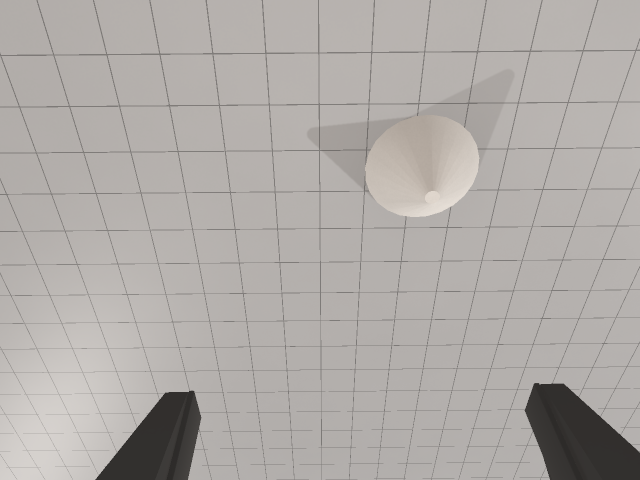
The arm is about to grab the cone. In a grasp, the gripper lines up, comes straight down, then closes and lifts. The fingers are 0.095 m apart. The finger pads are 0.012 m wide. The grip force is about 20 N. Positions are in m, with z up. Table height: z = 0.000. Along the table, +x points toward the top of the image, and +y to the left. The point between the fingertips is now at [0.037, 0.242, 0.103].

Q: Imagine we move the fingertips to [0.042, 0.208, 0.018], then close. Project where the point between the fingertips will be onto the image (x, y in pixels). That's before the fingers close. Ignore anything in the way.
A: [427, 223]

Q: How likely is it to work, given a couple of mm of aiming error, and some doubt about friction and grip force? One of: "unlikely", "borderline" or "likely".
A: unlikely

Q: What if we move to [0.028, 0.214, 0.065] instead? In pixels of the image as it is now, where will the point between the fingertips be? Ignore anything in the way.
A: [428, 328]

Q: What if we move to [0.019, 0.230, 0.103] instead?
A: [398, 437]
